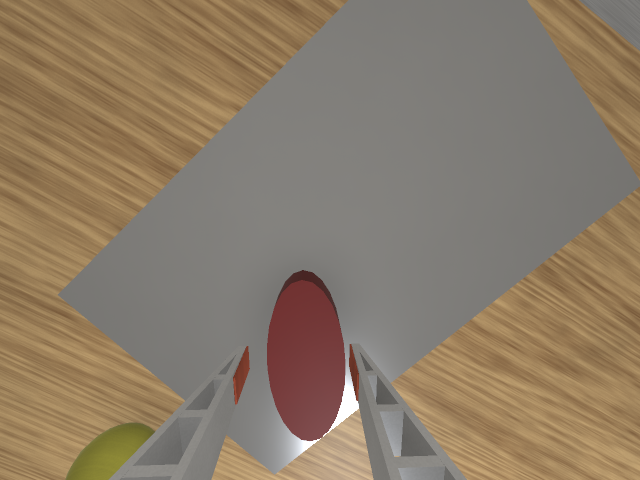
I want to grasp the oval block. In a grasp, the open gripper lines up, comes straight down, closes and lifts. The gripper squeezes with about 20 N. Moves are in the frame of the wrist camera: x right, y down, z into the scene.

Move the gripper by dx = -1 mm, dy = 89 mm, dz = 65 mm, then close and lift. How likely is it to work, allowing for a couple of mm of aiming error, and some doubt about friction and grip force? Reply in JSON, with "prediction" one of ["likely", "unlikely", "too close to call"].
{"prediction": "too close to call"}
